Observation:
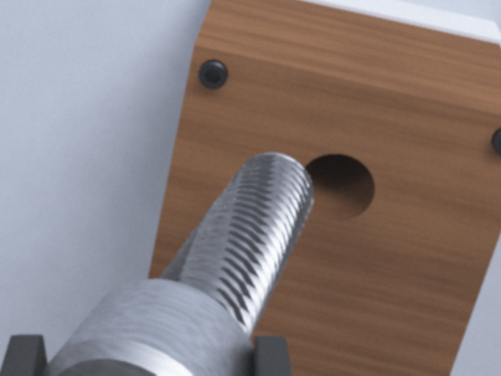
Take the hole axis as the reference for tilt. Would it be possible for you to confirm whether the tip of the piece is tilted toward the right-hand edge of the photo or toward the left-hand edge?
It is tilted toward the right-hand edge.
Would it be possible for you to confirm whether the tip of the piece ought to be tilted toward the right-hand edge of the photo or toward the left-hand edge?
It ought to be tilted toward the left-hand edge.
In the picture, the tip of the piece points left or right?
right
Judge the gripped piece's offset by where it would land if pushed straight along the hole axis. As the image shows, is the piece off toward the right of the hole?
No
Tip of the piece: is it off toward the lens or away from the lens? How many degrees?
Away from the lens, 7°
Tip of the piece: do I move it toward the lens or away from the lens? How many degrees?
Toward the lens, 7°
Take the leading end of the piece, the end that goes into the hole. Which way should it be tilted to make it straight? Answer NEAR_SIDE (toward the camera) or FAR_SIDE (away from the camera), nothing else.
NEAR_SIDE
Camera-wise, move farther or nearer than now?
Farther
